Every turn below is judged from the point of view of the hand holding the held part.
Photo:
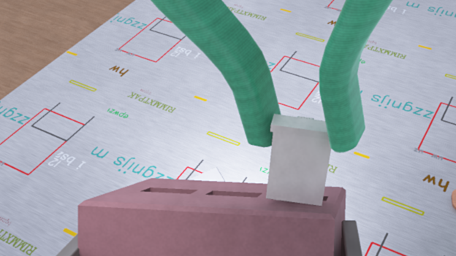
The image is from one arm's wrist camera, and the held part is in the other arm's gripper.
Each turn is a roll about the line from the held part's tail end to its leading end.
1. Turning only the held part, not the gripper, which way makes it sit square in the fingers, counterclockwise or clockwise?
Clockwise
